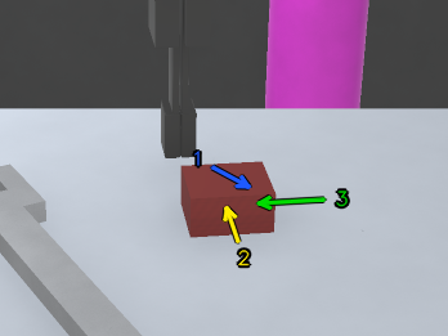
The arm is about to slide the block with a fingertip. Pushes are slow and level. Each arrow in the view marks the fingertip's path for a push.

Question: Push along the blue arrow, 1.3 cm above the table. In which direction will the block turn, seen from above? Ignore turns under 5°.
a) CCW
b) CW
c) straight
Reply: b
